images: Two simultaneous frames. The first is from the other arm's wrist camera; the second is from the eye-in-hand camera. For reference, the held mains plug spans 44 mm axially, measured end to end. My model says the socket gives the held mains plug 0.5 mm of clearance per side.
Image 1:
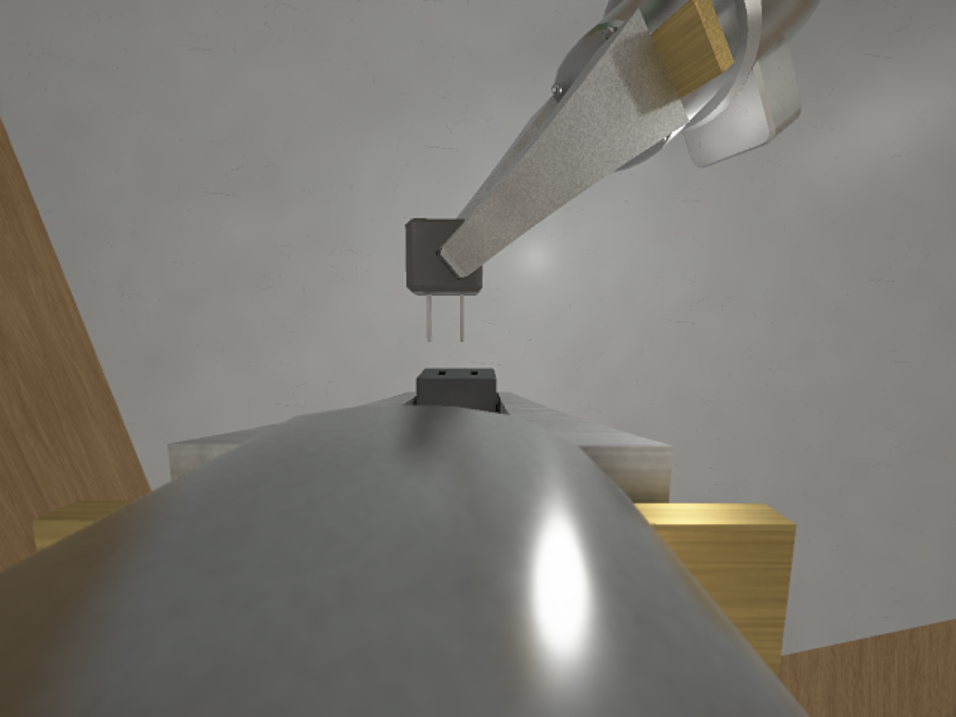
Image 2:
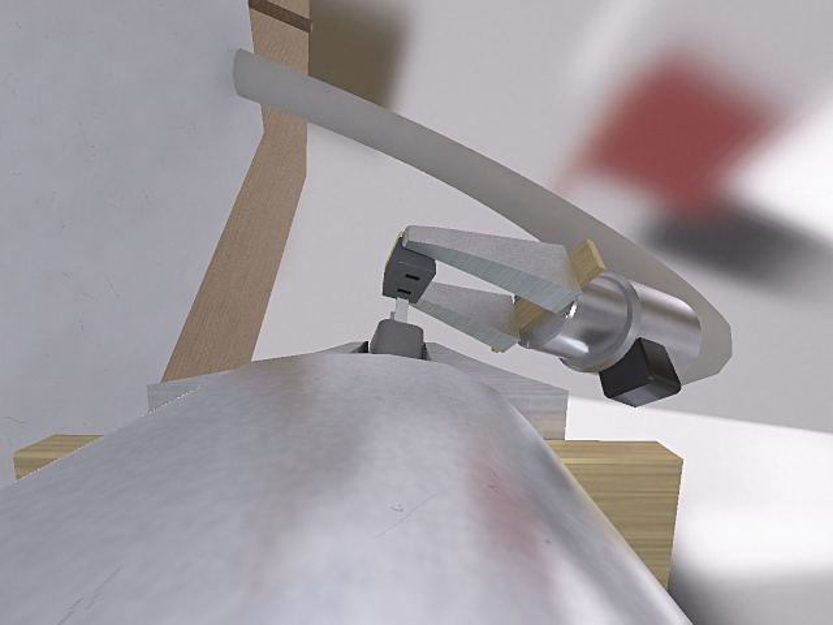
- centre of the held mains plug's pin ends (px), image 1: (445, 341)
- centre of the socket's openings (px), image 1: (457, 372)
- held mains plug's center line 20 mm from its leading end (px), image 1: (445, 290)
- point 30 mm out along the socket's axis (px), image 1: (457, 294)
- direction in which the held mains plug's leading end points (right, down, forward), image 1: [0.00, 1.00, 0.10]
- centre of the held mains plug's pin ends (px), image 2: (399, 306)
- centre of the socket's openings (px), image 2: (408, 284)
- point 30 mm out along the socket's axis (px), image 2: (406, 331)
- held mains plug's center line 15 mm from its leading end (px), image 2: (396, 329)
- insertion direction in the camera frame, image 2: [0.01, -0.81, 0.59]
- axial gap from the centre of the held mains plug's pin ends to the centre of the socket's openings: 12 mm
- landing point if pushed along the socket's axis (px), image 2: (400, 289)
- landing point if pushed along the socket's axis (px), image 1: (446, 371)
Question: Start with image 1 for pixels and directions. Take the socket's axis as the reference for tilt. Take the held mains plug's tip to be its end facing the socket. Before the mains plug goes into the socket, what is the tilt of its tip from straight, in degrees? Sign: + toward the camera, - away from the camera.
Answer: +3°
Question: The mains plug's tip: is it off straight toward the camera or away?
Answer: Toward, by 3°.
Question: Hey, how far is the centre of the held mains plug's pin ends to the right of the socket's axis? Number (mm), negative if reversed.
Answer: -5
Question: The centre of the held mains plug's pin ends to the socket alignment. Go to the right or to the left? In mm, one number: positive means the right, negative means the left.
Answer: 5
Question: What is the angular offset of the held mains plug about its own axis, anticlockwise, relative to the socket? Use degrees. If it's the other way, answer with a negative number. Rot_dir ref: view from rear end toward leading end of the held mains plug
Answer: 3
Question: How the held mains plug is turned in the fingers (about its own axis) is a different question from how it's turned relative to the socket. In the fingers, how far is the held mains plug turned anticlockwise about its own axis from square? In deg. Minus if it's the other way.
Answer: -18
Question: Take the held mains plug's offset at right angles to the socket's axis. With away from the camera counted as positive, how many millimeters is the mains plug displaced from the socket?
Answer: 3 mm
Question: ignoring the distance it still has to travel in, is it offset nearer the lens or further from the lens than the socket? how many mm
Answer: further from the lens, 3 mm
